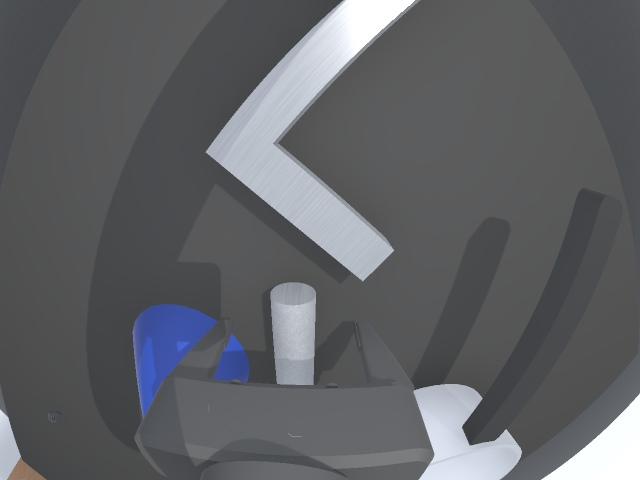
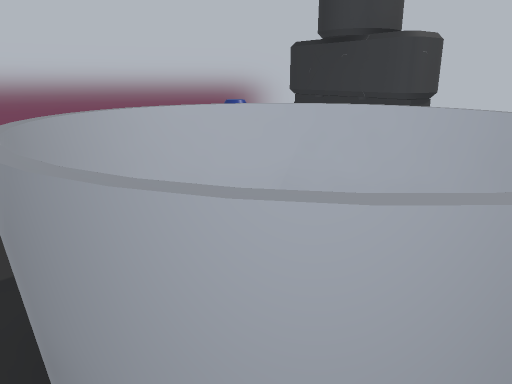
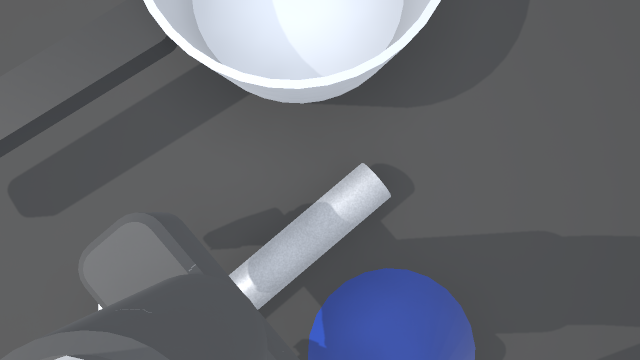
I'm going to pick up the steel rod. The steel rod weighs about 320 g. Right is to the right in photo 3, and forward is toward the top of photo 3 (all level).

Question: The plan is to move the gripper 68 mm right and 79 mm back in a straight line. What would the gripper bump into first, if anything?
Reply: The steel rod
